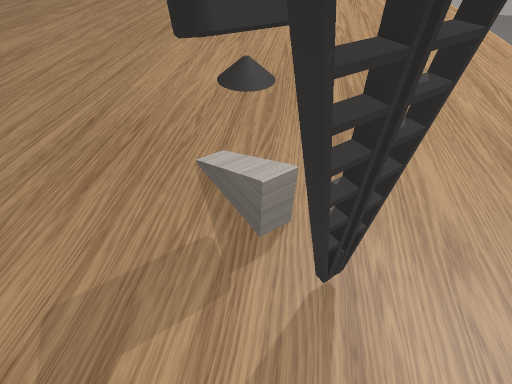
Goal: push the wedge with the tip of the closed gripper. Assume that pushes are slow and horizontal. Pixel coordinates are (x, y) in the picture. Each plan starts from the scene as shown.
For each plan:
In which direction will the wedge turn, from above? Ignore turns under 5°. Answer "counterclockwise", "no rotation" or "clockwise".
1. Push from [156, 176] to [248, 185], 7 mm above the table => clockwise
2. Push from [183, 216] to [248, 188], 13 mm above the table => counterclockwise
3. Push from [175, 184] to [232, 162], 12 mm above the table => clockwise
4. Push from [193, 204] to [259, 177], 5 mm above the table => clockwise
